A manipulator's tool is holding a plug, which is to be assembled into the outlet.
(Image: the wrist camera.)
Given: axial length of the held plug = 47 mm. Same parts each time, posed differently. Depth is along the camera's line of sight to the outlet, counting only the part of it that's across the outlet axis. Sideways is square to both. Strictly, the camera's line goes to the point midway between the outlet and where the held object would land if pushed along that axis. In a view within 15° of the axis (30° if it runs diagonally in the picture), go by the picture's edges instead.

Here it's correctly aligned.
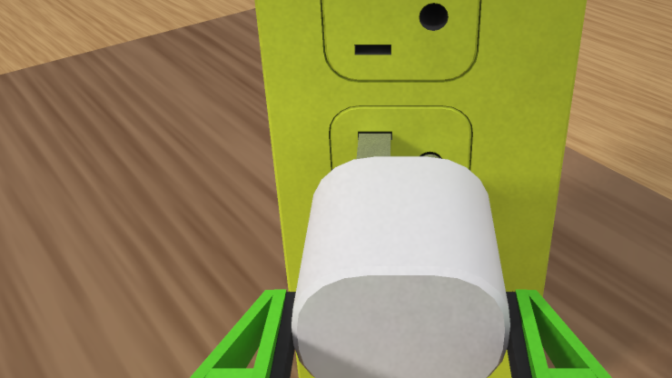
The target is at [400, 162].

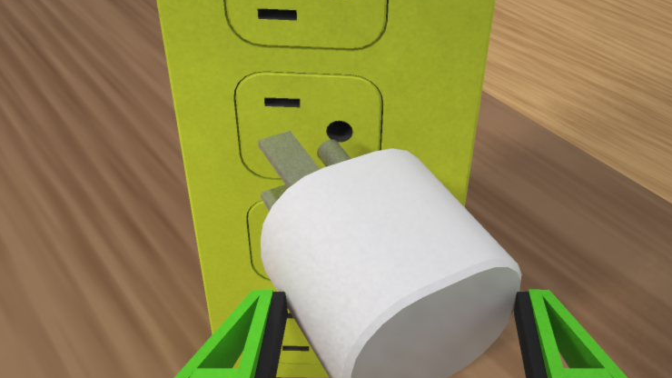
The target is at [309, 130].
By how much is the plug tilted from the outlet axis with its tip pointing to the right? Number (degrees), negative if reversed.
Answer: -31

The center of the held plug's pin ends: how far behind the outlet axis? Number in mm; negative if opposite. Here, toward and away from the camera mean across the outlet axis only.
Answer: 1.4

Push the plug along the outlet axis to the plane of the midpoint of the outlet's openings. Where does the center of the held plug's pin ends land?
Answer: [302, 135]

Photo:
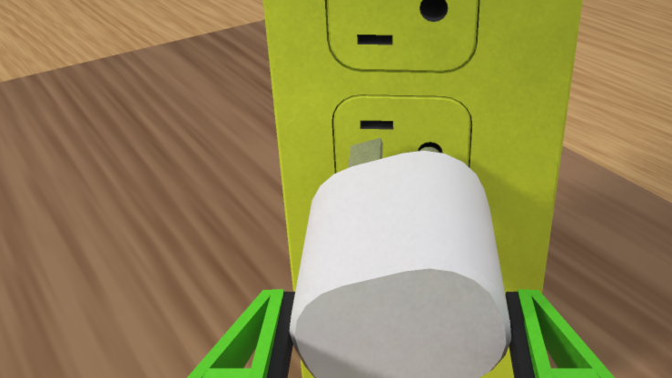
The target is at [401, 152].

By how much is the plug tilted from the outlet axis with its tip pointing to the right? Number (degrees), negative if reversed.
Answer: -3

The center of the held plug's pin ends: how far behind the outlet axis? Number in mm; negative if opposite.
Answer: 0.0

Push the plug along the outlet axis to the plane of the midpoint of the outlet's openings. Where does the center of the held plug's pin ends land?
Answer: [401, 152]

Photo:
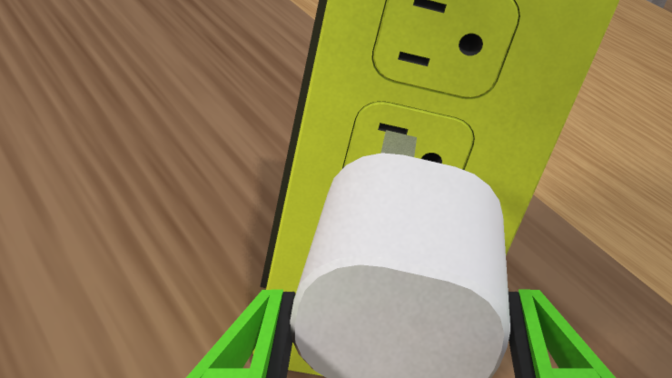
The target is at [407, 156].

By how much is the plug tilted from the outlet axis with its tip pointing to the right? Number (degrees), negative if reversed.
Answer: 5

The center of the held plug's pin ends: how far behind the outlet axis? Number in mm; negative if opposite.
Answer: -10.7

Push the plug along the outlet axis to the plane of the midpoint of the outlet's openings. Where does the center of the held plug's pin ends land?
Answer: [416, 117]

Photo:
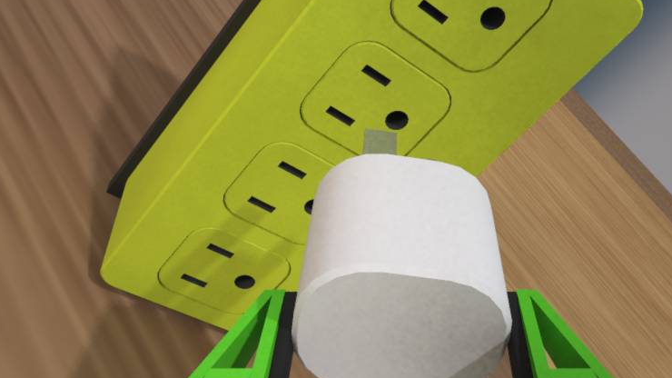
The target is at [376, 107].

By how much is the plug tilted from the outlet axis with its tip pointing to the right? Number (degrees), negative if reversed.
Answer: 6

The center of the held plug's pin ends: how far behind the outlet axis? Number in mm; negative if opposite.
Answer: 2.7

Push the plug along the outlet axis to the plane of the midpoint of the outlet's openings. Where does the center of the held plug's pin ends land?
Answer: [391, 115]

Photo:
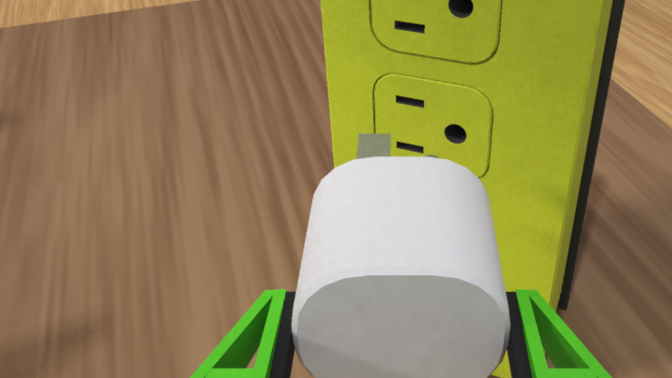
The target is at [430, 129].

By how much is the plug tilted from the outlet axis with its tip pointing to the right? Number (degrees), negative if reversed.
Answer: -17

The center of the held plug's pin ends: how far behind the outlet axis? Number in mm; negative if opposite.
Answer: -4.6

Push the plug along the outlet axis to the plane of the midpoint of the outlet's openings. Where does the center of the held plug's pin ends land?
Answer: [433, 111]

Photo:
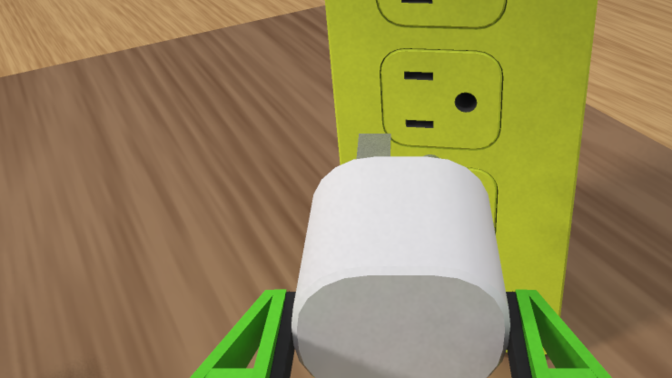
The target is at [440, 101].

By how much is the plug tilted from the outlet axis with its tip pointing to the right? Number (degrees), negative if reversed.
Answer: -9

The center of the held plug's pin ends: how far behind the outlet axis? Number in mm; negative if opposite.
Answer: 1.4

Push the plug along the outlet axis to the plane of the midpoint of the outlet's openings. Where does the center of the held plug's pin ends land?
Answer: [419, 101]

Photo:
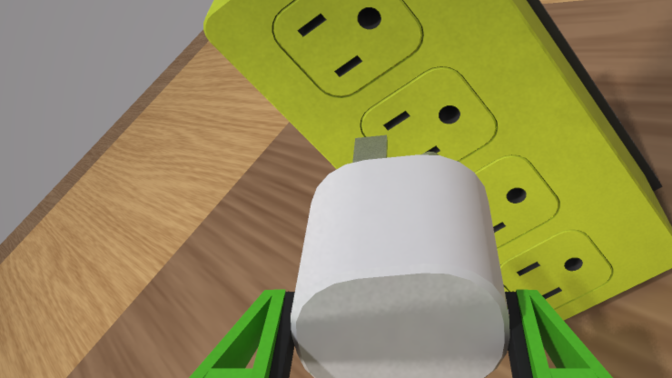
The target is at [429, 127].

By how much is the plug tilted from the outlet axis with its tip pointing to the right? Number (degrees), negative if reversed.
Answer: 1

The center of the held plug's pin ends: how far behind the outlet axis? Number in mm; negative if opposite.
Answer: -9.5

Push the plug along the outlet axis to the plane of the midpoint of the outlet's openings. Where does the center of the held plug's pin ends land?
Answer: [397, 95]
